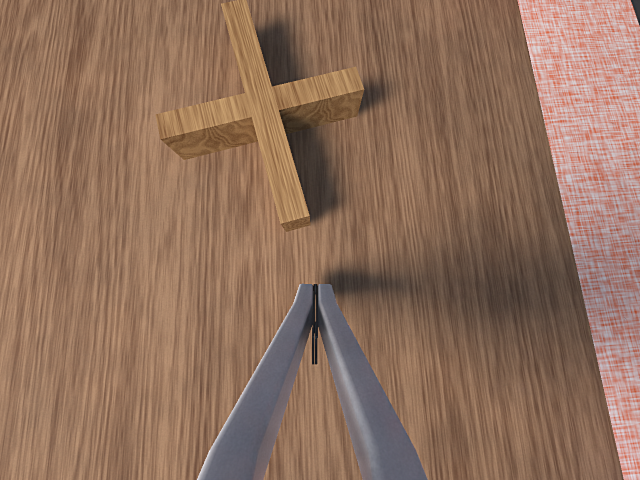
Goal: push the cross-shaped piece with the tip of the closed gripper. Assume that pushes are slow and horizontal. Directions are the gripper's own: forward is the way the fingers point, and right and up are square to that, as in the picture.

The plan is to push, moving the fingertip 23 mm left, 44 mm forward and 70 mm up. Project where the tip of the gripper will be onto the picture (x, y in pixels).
[283, 171]

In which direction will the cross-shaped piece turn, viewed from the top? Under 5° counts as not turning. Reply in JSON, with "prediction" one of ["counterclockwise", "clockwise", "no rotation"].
{"prediction": "no rotation"}

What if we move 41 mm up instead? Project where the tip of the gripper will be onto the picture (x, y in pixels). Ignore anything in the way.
[316, 235]

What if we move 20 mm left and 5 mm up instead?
[282, 288]
